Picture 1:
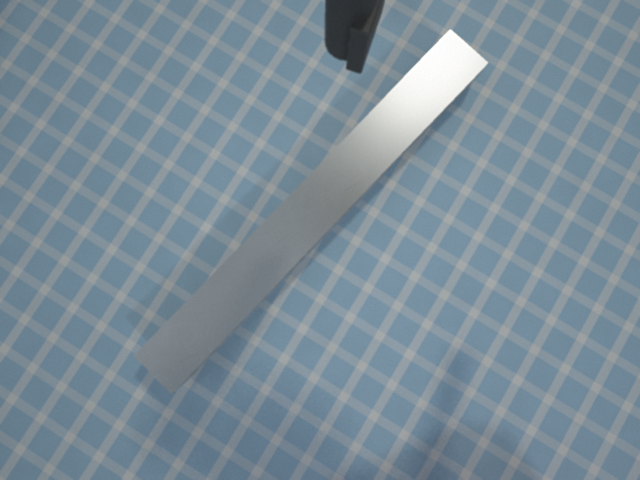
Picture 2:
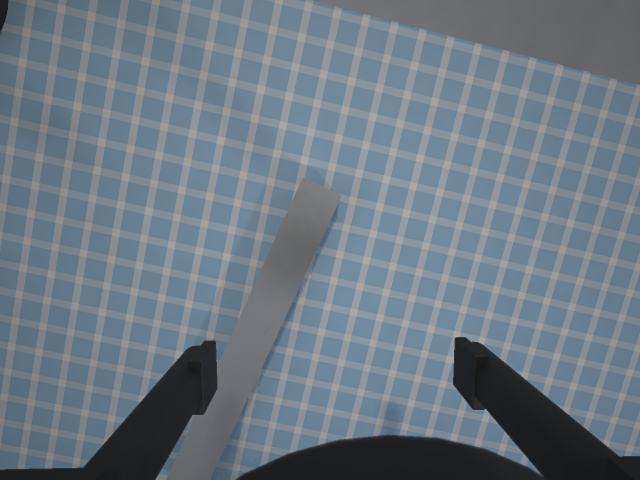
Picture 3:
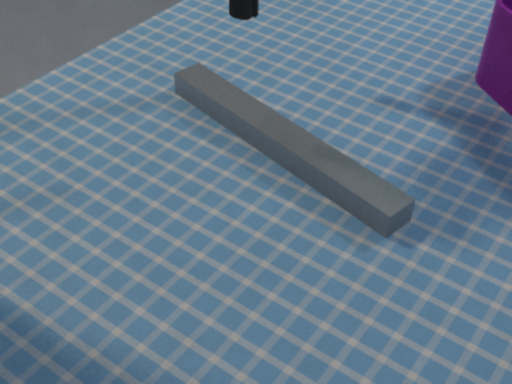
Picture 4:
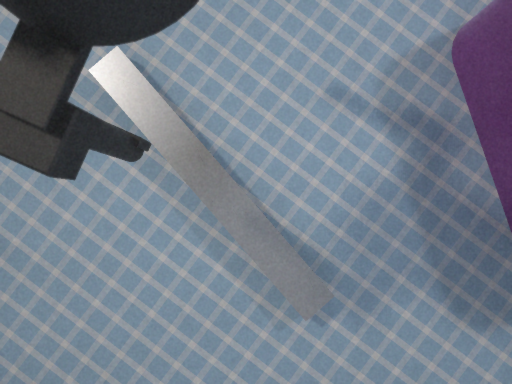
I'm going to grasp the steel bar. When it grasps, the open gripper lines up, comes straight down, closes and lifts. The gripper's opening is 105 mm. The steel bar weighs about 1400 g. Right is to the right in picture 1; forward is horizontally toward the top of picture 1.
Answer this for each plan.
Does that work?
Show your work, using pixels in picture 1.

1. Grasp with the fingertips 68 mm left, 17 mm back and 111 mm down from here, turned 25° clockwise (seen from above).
Open fingertips: [255, 150] and [378, 267]
Their height above the table: 9 mm
Way in: clear.
The fingers overlap it by 13 mm from their tips.
Width at the pads: 29 mm
Once gripped, the pads press on it head-on.
Weight: about 1400 g
Center of mass: [317, 207], 1 mm horizontally from the middle of where it's gripped
The pads can hold that.
Answer: Yes
